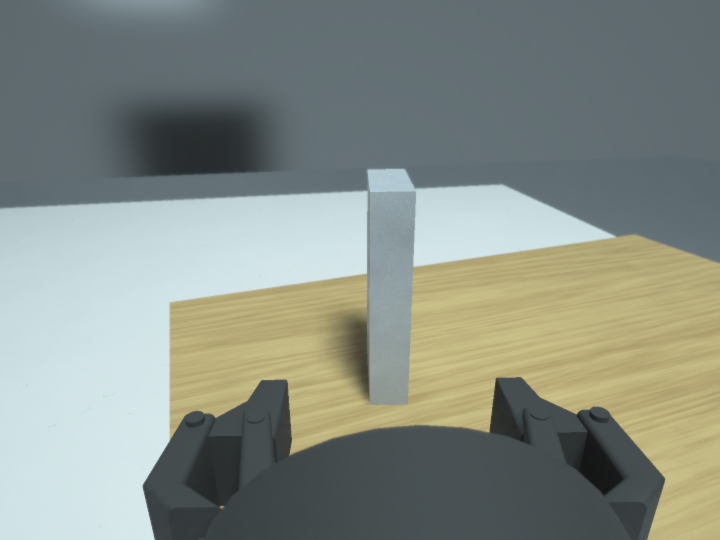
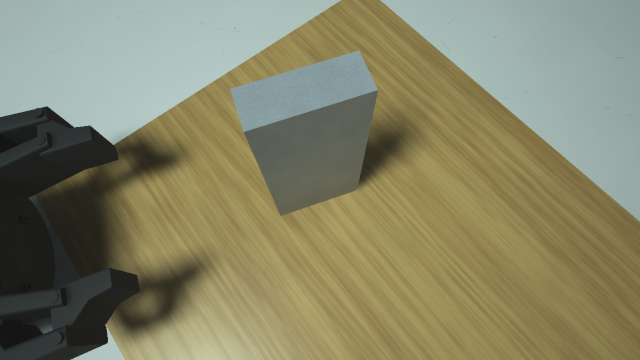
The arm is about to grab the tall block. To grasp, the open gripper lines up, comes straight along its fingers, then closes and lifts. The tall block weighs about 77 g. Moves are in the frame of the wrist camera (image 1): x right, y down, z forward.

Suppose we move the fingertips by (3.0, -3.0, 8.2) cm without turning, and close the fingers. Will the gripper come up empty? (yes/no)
yes
